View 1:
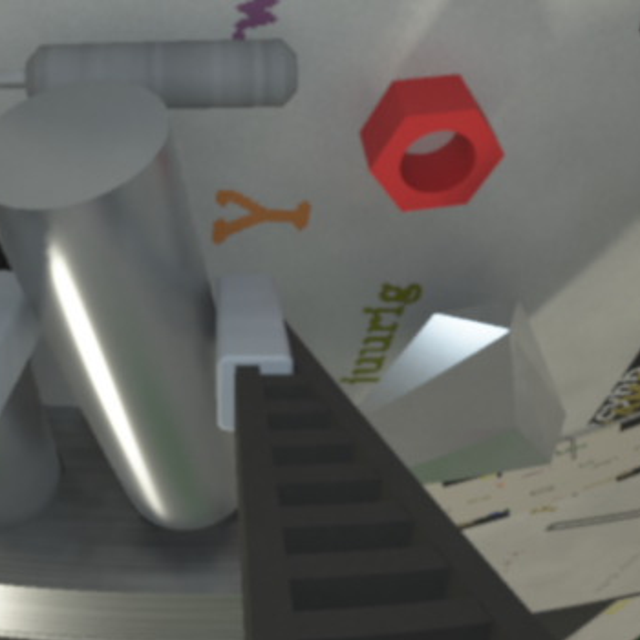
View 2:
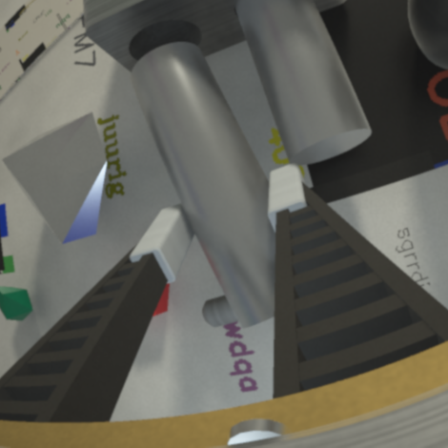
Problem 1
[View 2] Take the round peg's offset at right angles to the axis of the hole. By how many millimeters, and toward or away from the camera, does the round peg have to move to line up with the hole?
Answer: 4.0 mm away from the camera.

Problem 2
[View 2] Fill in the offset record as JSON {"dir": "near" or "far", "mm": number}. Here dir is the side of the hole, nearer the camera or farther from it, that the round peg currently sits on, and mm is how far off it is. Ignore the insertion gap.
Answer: {"dir": "near", "mm": 4.0}

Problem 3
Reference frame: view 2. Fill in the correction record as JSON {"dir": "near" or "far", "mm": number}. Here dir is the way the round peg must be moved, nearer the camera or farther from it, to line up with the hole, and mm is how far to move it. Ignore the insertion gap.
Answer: {"dir": "far", "mm": 4.0}

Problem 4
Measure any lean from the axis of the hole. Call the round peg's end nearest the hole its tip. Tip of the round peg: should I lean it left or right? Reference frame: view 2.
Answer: Right.

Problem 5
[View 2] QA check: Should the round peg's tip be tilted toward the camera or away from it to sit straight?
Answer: The tip should be tilted 2.7° toward the camera.

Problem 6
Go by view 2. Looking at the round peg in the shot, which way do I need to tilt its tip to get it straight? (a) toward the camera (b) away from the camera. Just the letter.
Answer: a

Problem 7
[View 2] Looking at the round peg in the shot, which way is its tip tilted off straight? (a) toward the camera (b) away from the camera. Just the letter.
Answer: b

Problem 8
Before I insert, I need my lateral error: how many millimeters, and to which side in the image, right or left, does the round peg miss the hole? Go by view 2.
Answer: 1.5 mm, left
